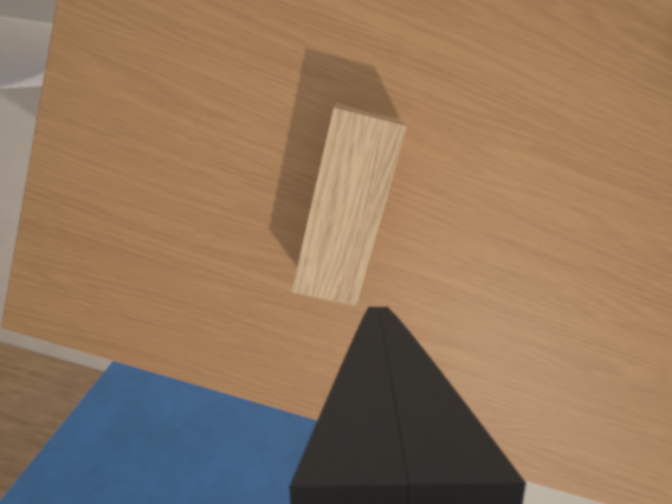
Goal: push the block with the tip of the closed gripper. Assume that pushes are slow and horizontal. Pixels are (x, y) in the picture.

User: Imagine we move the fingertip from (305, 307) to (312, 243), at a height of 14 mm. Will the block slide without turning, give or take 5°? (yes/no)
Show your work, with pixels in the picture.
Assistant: In the picture, it goes mostly up.
The center of mass is at (346, 205).
The push's line passes left of the center of mass.
Pushing up, left of the center of mass, turns it clockwise.
Answer: no
